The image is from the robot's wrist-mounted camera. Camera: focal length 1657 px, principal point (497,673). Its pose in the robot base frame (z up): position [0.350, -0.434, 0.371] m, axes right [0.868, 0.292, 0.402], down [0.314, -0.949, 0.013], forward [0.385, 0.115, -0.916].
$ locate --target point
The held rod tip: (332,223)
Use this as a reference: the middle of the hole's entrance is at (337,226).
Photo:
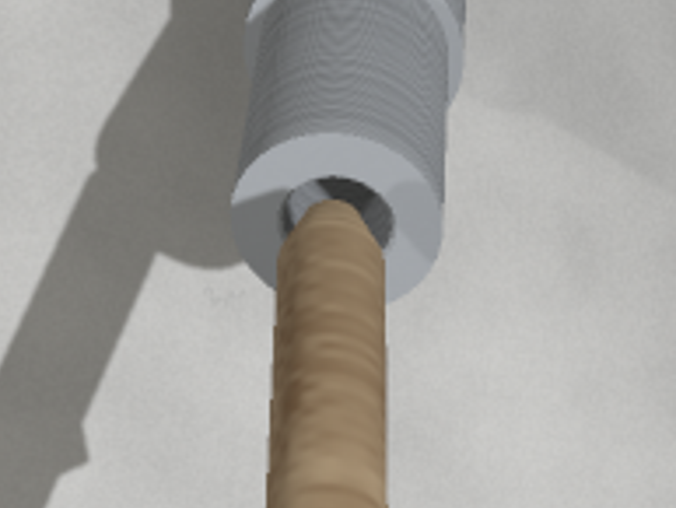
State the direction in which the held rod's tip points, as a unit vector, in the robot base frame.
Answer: [-0.07, 0.82, -0.57]

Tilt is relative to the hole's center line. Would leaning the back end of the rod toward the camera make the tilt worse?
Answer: No

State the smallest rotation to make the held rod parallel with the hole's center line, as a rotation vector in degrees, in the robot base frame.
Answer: [-1, -2, -3]

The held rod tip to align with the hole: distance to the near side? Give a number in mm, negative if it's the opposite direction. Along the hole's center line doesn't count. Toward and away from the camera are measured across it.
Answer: -7.8

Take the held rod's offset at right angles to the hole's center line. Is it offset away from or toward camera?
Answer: Toward

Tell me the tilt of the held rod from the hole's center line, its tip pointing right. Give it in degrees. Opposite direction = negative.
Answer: -3

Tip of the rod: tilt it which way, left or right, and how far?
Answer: 3° to the right

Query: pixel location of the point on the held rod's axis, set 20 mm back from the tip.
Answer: (329,348)

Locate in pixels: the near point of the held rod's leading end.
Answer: (334,199)

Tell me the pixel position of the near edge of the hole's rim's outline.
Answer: (341,180)

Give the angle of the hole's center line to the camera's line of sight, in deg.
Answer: 36

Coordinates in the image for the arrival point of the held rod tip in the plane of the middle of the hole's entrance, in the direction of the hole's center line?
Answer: (337,169)

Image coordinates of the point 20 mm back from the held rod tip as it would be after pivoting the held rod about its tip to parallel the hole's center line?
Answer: (319,341)

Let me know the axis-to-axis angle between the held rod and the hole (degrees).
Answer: 4

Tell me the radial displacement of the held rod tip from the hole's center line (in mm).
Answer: 7.9
